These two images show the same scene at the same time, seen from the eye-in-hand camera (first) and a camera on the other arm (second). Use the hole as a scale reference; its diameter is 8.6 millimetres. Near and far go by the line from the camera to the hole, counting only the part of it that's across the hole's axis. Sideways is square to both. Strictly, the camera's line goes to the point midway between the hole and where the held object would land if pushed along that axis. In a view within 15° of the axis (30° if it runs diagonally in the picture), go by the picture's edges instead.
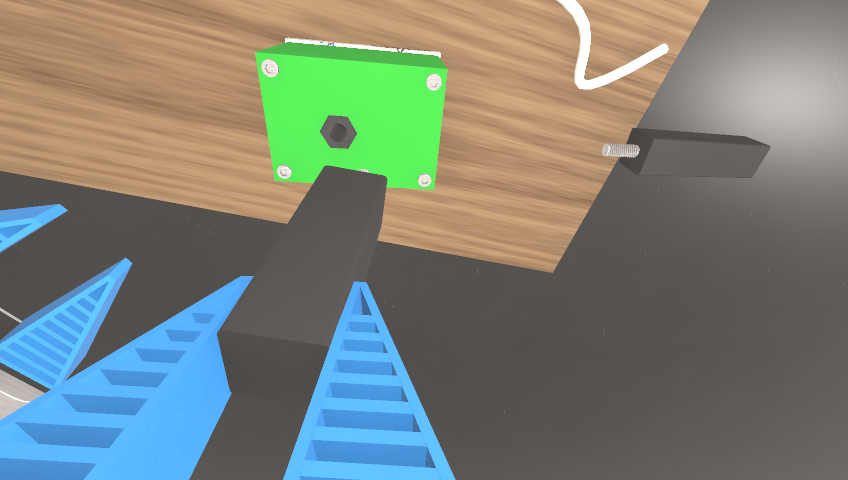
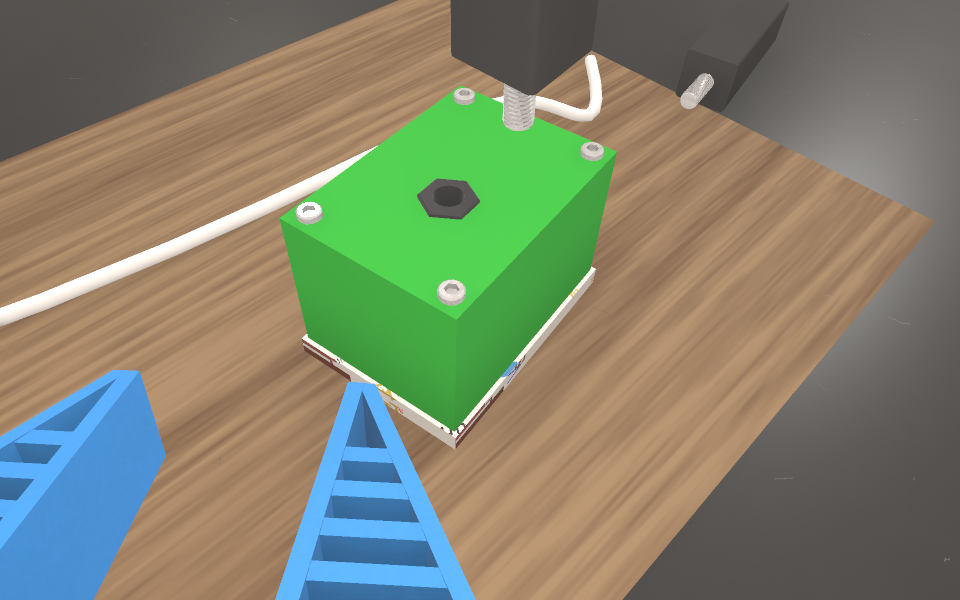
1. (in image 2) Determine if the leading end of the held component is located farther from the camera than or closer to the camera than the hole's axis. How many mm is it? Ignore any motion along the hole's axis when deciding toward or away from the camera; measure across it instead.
farther, 4.6 mm

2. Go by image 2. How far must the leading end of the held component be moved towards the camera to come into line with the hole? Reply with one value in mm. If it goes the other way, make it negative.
4.6

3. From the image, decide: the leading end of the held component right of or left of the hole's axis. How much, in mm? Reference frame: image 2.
right, 17.1 mm

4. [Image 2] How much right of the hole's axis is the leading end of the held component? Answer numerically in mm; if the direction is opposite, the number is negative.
17.1

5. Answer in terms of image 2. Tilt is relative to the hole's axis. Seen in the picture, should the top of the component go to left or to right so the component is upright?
right

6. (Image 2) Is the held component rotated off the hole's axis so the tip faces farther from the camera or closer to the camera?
farther

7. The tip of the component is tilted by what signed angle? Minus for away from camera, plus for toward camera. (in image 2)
-5°
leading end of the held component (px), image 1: (363, 177)
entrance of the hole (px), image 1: (338, 133)
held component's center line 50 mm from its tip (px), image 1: (334, 242)
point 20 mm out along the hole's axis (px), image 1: (331, 147)
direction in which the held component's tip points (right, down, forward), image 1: [0.04, -0.56, 0.83]
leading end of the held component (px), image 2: (518, 121)
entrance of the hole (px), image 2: (448, 196)
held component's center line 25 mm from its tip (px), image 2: (523, 31)
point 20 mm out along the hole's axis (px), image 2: (448, 133)
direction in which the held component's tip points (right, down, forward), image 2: [0.00, 0.59, 0.81]
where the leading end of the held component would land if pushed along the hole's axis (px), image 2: (512, 188)
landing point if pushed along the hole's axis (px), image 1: (367, 159)
